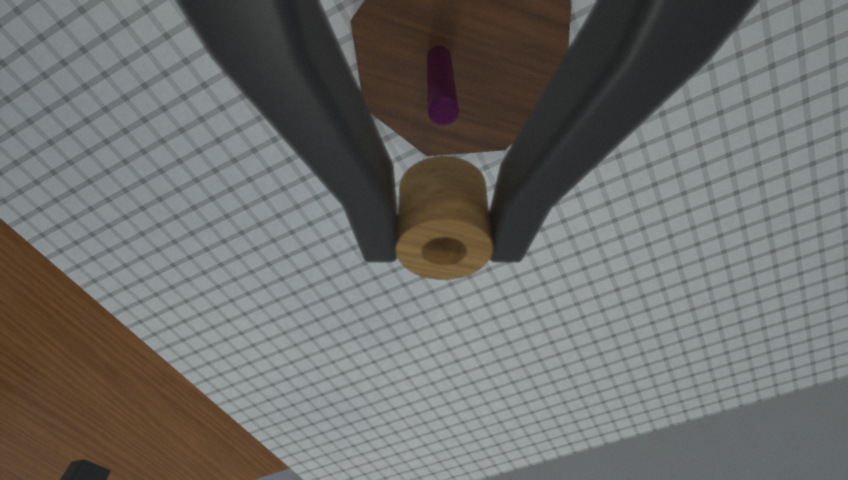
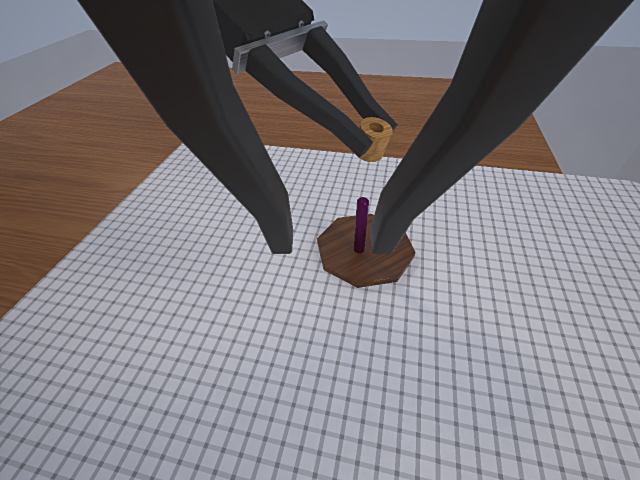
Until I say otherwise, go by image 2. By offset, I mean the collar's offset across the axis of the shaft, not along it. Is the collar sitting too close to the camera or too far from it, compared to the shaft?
Too close
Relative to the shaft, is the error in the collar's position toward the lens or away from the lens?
Toward the lens
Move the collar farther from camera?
Yes
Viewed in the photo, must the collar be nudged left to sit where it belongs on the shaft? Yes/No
Yes
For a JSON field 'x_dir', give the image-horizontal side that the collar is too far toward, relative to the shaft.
right
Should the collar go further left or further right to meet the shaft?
left
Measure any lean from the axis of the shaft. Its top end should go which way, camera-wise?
Away from the camera.
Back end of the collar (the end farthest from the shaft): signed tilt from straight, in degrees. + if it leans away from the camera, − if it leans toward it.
-8°
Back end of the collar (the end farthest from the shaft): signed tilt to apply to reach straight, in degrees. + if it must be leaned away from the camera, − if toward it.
8°
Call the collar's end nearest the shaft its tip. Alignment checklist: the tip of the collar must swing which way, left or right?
right
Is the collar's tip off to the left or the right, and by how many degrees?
The left, 12°
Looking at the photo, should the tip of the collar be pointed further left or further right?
It should be pointed further right.
